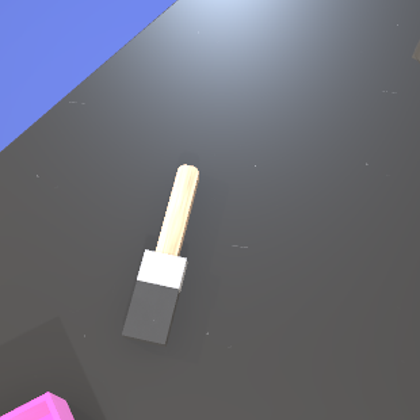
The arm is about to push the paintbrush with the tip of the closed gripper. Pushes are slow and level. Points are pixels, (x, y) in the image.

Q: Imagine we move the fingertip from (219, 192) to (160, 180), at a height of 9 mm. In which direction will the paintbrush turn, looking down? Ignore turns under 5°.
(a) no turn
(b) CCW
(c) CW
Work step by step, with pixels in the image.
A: In the image, it goes mostly left.
The center of mass is at (165, 260).
The push's line passes above the center of mass.
Pushing left, above the center of mass, turns it counterclockwise.
Answer: b
